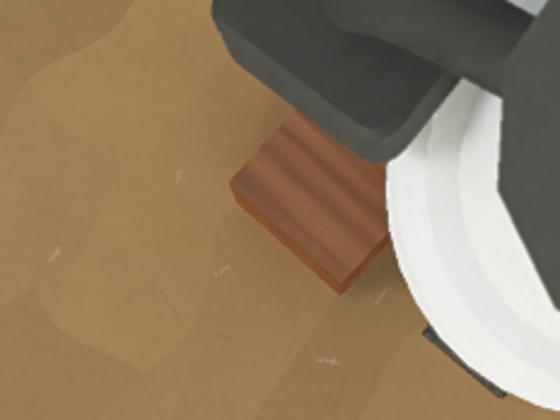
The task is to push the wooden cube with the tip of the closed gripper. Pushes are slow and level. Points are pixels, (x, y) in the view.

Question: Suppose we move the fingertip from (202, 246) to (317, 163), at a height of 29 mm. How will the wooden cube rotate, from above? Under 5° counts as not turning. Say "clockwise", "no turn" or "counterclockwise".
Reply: clockwise
